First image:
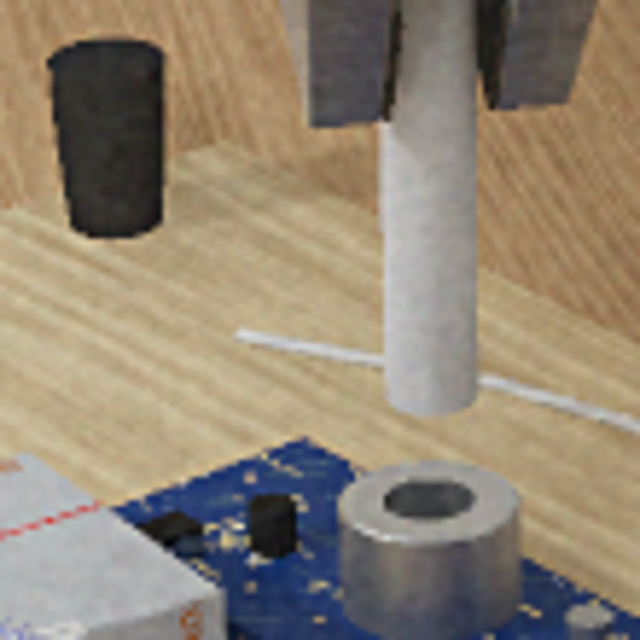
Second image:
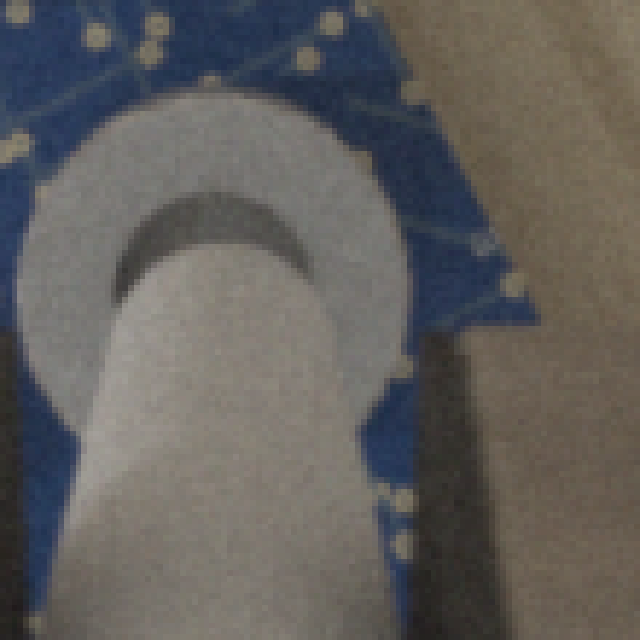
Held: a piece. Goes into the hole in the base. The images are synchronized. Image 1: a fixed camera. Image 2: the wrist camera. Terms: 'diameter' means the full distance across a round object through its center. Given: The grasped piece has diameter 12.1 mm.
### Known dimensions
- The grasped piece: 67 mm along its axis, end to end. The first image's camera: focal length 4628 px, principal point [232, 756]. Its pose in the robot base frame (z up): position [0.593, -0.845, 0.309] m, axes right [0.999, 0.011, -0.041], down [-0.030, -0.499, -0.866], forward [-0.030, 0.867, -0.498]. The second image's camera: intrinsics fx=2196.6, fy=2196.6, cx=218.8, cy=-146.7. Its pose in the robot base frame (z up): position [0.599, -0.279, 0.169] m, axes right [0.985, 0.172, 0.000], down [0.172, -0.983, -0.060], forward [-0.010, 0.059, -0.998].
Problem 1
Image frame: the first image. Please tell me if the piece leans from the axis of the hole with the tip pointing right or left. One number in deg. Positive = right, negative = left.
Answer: 0

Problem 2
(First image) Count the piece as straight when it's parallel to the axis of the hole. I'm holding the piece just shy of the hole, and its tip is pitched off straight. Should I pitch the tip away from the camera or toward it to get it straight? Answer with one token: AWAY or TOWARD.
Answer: TOWARD

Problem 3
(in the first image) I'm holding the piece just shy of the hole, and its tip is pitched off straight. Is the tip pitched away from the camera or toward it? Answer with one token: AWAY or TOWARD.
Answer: AWAY

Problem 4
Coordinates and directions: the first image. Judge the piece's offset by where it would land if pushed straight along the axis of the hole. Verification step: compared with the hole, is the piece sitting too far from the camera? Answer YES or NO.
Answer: NO

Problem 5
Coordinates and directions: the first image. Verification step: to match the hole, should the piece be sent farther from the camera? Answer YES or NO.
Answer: YES
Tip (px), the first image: [432, 393]
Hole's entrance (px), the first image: [429, 499]
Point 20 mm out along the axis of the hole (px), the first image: [426, 362]
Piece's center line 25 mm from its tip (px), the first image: [429, 220]
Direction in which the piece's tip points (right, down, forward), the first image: [0.04, 0.84, 0.54]
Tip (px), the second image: [222, 355]
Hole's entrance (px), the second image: [214, 292]
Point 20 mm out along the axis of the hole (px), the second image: [213, 346]
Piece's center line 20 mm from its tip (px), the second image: [221, 452]
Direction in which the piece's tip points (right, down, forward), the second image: [0.00, 0.01, 1.00]
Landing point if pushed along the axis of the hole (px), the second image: [222, 312]
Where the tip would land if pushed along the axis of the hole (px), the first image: [434, 503]
